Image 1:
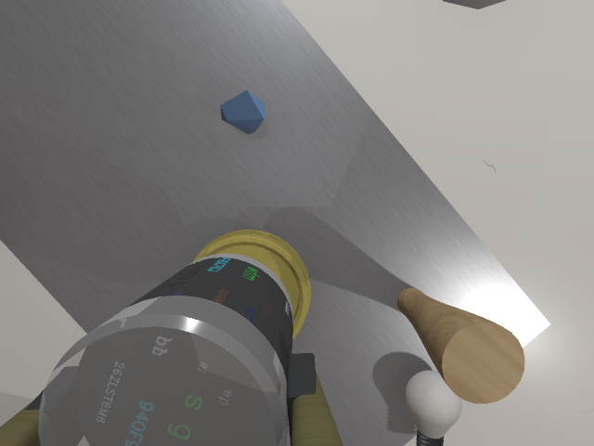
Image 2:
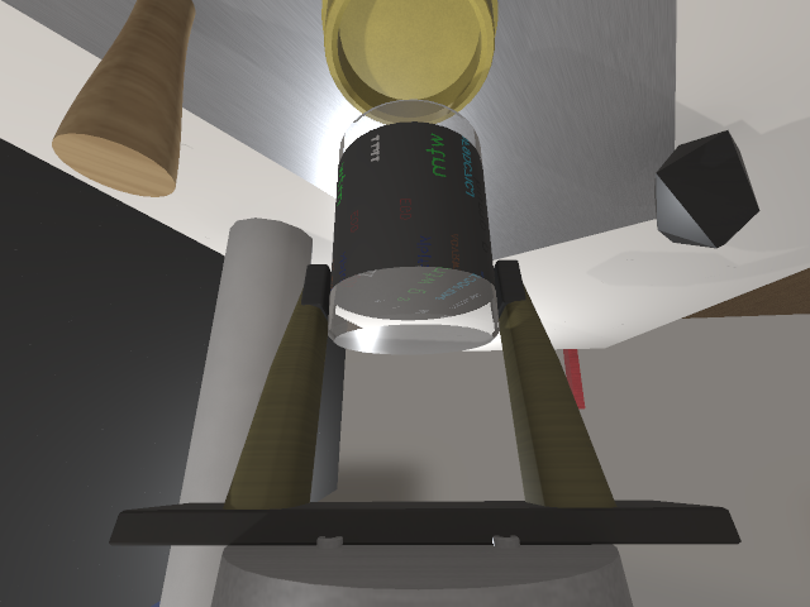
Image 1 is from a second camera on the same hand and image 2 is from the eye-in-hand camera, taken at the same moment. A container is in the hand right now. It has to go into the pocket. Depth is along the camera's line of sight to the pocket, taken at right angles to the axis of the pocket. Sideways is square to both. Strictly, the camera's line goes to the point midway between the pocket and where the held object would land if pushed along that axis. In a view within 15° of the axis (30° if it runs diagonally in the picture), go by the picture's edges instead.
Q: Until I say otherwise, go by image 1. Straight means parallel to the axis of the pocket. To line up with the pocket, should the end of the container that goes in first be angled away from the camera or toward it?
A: away
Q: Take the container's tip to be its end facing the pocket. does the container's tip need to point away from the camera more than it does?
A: yes
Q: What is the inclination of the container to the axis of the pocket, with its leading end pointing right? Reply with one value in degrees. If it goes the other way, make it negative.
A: 0
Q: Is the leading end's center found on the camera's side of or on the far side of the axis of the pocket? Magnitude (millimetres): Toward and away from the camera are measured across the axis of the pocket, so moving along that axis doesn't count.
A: camera's side, 4 mm
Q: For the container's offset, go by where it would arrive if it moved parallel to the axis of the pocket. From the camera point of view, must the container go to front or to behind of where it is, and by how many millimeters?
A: To behind, 4 mm
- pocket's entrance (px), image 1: (244, 299)
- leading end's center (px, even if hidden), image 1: (228, 316)
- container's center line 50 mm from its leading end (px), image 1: (189, 385)
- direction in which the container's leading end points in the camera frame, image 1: [0.01, -0.10, 1.00]
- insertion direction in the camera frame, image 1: [-0.01, -0.06, 1.00]
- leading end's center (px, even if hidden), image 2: (409, 158)
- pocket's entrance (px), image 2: (409, 62)
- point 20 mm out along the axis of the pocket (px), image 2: (408, 102)
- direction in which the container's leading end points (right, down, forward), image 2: [-0.01, -0.95, 0.31]
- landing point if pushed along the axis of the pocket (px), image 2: (410, 74)
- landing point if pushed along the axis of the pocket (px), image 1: (243, 290)
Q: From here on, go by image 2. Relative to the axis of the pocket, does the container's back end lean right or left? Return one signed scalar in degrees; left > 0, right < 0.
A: -1
